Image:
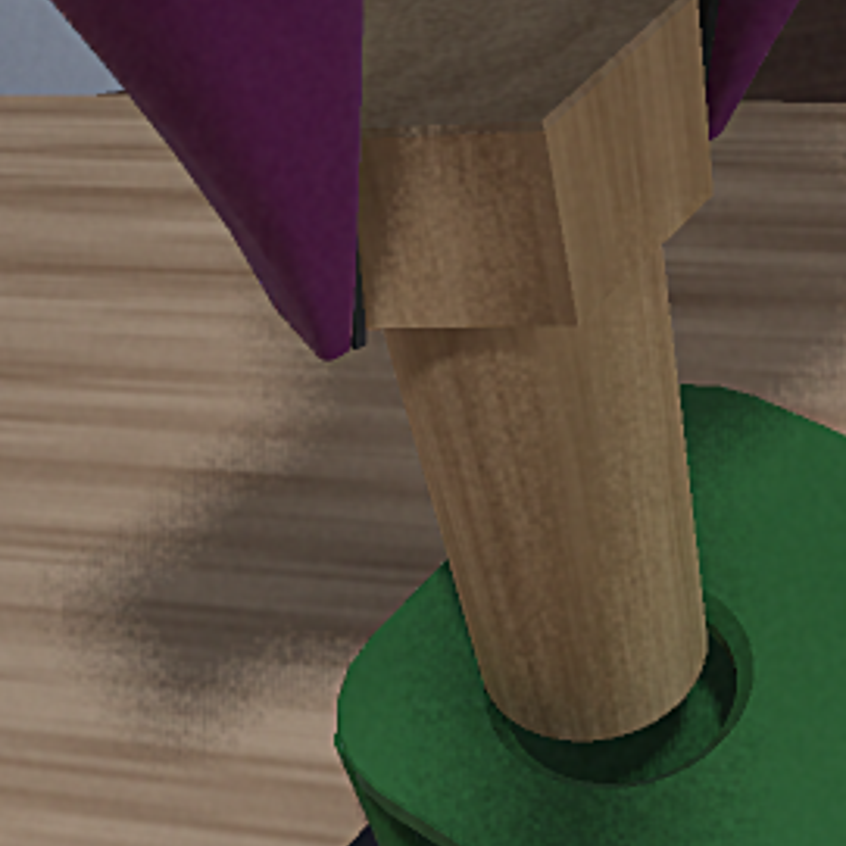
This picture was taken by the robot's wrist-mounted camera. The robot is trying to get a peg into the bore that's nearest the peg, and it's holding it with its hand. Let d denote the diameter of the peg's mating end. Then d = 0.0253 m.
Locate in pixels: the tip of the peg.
(592, 648)
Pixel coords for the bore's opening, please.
(617, 675)
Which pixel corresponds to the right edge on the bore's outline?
(733, 650)
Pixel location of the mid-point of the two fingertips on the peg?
(504, 221)
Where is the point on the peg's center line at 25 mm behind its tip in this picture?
(560, 490)
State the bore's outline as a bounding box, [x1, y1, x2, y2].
[501, 585, 735, 773]
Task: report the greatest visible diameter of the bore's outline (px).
236
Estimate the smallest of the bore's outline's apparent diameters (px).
185
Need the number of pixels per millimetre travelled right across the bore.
9.1
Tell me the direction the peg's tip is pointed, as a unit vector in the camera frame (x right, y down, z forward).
[0.18, 0.55, 0.81]
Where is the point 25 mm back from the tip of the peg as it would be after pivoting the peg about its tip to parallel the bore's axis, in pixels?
(558, 493)
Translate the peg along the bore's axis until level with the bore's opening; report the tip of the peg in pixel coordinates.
(595, 662)
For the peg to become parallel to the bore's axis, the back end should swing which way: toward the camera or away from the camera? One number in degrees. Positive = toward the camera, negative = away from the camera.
1
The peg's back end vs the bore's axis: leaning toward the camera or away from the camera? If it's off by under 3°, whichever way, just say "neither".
neither
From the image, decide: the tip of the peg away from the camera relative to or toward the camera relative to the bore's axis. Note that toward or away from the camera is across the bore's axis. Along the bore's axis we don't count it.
away
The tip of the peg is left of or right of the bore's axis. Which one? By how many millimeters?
2 mm left
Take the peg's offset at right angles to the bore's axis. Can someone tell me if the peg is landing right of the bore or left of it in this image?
It's landing left of it.
